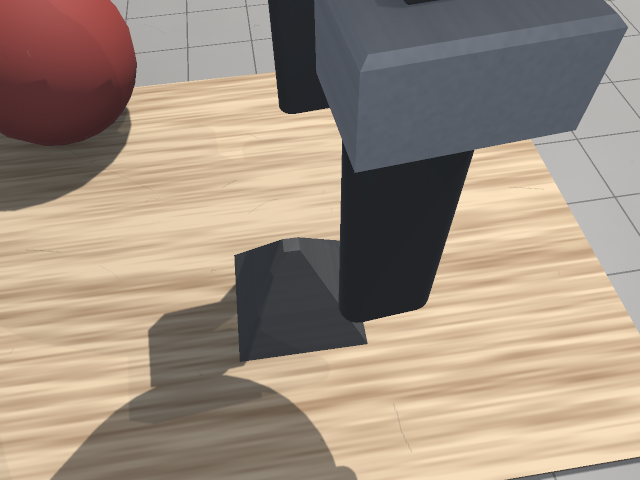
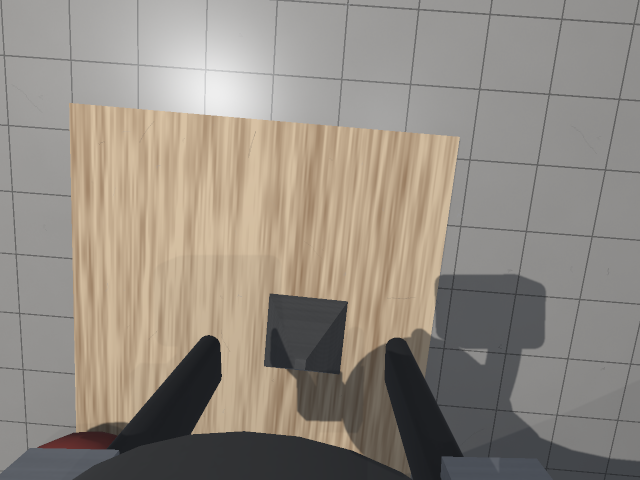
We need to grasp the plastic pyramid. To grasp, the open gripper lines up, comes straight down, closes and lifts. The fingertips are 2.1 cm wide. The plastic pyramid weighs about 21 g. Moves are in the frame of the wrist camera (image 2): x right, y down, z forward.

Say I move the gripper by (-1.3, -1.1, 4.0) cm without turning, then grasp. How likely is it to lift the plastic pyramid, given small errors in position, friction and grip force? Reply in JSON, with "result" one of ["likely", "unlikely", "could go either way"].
{"result": "unlikely"}
